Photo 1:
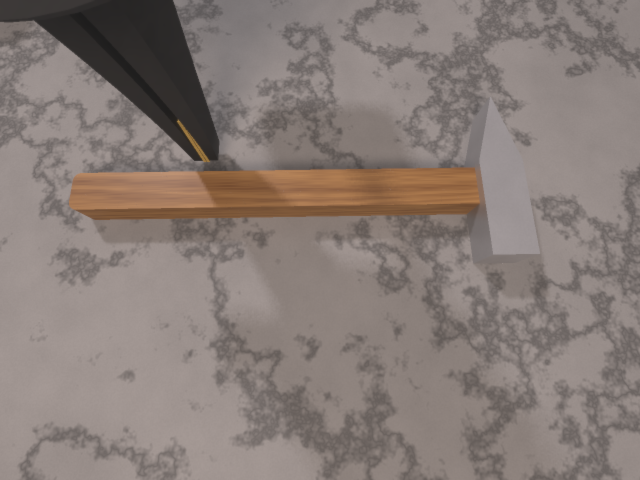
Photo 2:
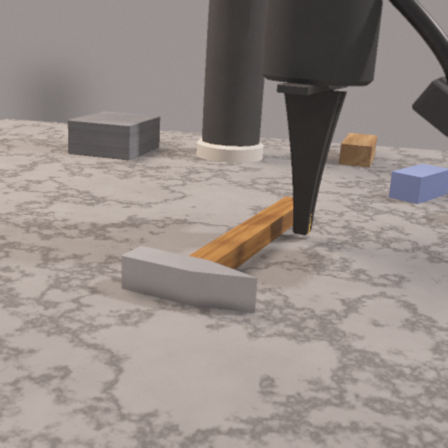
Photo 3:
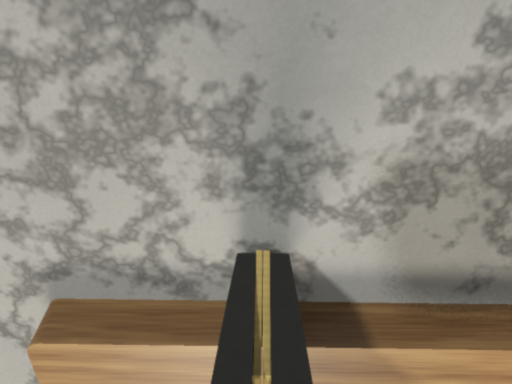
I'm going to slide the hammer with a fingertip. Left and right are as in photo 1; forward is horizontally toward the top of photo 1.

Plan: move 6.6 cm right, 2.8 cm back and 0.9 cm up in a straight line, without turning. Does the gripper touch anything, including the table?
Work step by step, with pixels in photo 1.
Path of the gripper's tip: [207, 152] to [325, 192]
Height above the table: 0.4 cm to 1.3 cm
After 2.8 cm, a finger hits the hammer at [242, 171].
Answer: Yes
